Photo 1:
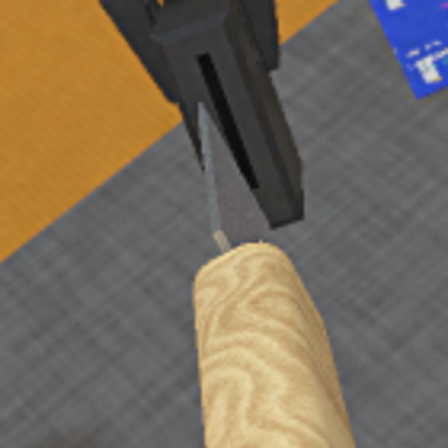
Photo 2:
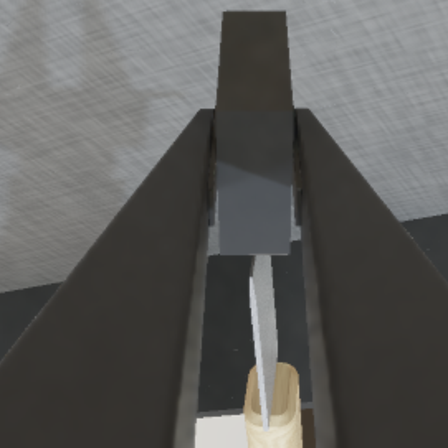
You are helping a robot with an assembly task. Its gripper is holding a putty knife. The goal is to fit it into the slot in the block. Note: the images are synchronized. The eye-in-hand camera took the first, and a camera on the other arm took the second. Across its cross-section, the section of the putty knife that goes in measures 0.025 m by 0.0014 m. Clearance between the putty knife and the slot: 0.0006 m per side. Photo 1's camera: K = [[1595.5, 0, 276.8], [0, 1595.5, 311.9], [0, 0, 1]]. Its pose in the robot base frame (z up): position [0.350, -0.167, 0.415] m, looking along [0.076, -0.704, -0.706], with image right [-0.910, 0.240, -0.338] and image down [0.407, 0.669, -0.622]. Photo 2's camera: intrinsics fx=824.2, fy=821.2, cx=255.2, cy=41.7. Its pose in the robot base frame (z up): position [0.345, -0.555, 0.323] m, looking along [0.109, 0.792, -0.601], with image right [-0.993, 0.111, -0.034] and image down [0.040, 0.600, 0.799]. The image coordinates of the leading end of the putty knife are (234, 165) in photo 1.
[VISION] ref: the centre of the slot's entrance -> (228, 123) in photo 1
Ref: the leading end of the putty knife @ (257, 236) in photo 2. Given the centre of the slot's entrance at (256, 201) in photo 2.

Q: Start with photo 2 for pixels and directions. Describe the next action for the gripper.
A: Tilt the putty knife's tail end 4 degrees left and 3 degrees to the near side, pivoting on its tip. Twist it 7 degrees clockwise, as seen from its tail end. Move the putty knife 4 mm to the near side. Then slide it straight in.
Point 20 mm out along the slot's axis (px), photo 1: (225, 157)
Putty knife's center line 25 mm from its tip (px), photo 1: (243, 219)
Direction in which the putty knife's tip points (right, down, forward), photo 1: [-0.08, -0.42, 0.91]
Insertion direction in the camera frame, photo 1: [0.00, -0.39, 0.92]
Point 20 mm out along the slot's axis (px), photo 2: (256, 267)
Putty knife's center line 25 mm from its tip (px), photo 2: (263, 308)
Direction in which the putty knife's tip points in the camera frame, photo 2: [-0.07, -0.84, -0.53]
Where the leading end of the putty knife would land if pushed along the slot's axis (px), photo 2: (257, 191)
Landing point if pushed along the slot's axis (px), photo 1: (236, 141)
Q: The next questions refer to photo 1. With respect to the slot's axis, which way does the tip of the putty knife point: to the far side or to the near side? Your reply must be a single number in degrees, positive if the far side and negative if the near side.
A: -1
